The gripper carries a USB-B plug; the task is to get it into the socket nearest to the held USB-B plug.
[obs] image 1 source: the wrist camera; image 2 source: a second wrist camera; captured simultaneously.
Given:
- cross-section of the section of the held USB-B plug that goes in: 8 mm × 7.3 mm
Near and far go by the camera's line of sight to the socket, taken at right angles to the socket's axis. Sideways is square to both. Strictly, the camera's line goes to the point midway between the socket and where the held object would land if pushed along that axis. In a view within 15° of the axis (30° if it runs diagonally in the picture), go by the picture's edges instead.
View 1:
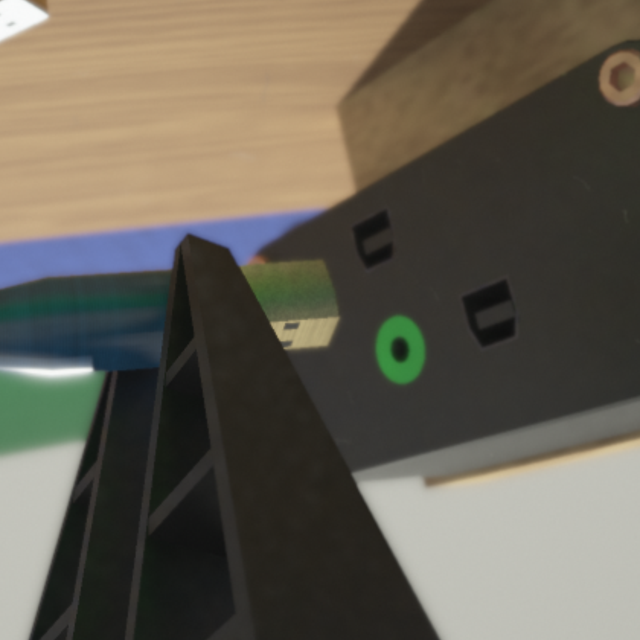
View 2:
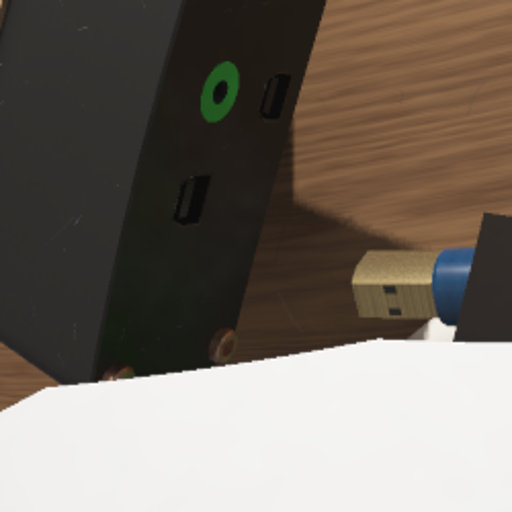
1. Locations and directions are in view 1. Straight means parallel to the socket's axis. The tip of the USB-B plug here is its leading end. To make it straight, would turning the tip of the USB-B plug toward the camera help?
No
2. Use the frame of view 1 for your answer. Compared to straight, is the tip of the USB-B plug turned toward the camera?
Yes
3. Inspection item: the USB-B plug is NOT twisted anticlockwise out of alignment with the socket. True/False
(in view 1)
False
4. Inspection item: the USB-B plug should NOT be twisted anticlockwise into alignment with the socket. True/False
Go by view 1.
True
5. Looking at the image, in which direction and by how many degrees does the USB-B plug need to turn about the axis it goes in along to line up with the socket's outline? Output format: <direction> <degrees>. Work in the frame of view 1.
clockwise 20
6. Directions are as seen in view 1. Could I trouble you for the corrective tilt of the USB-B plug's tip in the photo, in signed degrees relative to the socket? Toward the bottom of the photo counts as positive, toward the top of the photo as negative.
+6°
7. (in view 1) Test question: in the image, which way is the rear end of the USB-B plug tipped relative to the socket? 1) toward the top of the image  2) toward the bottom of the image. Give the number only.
2
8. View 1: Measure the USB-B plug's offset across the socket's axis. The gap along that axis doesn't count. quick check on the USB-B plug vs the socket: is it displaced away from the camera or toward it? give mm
toward the camera, 2 mm
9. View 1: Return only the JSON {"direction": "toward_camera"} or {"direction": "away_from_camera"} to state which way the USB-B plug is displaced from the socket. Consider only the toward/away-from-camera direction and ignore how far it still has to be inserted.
{"direction": "toward_camera"}
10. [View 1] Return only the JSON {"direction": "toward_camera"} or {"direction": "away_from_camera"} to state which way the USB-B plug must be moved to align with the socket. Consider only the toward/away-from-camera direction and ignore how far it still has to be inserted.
{"direction": "away_from_camera"}
